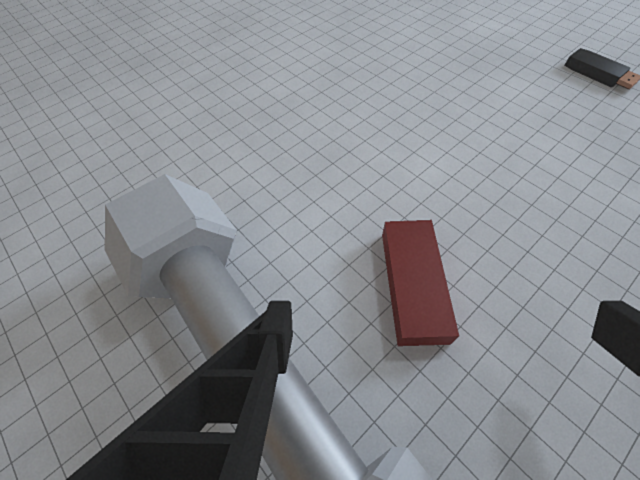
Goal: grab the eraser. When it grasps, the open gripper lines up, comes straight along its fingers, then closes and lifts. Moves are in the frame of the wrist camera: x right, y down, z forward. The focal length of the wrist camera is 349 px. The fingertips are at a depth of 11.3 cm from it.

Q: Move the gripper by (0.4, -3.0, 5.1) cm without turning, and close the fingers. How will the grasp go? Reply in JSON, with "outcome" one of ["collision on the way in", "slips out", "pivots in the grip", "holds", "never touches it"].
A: {"outcome": "holds"}

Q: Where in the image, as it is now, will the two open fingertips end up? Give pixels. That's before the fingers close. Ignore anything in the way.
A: (310, 232) and (518, 231)

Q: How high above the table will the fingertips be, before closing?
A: 1.3 cm

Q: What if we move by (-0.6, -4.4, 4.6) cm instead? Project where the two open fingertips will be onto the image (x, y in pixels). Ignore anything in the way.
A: (288, 201) and (501, 199)
